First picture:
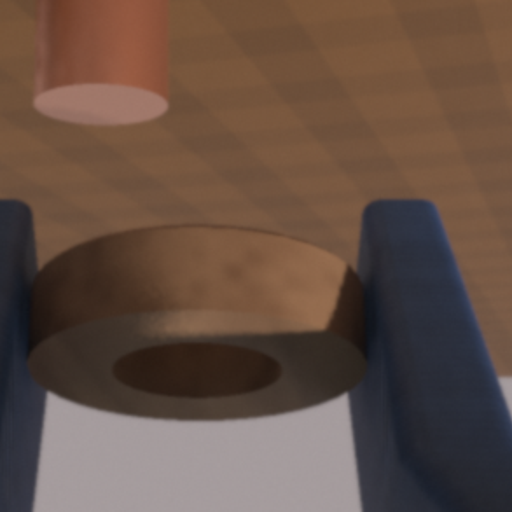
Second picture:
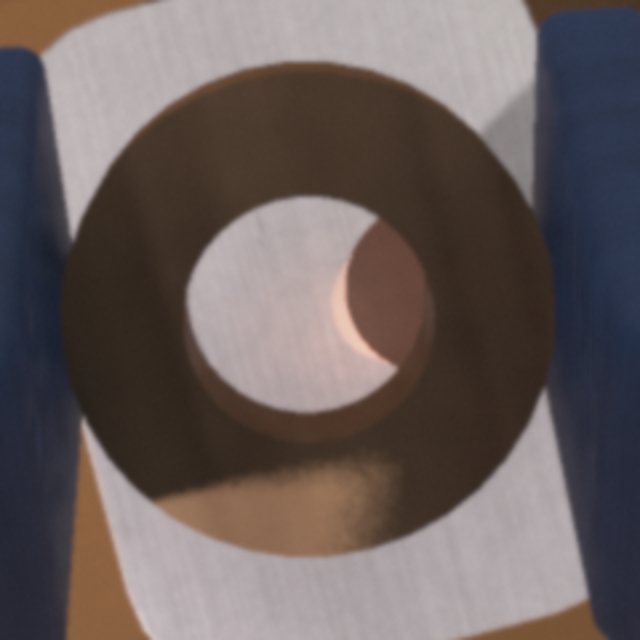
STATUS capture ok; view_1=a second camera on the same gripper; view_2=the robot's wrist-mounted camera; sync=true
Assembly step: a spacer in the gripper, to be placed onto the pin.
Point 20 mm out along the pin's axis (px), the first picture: [96, 405]
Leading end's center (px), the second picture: [306, 297]
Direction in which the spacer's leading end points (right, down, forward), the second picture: [-0.03, -0.26, 0.97]
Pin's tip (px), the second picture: [431, 287]
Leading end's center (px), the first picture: [197, 292]

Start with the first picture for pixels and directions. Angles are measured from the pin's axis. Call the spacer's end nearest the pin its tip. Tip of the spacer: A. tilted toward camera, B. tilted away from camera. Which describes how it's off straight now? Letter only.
B

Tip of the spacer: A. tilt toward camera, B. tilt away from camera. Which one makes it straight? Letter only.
A

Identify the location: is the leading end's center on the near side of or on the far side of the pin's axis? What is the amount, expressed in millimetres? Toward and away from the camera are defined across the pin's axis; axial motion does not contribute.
1 mm to the near side

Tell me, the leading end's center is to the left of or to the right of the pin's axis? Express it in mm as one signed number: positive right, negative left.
+6

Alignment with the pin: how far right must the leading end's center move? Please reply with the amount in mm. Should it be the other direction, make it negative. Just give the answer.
-6
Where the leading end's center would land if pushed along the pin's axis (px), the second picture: [306, 301]
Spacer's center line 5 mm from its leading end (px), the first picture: [197, 365]

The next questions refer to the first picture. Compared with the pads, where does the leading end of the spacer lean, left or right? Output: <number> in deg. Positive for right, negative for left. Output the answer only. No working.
+0.4
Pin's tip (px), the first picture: [101, 105]

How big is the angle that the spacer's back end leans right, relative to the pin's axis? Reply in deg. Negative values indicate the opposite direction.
-0.8

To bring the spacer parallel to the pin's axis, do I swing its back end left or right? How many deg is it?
0.8° right
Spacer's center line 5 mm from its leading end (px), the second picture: [308, 320]
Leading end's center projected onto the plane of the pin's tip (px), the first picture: [197, 104]
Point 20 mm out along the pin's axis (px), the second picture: [459, 276]
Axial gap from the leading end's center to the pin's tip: 13 mm
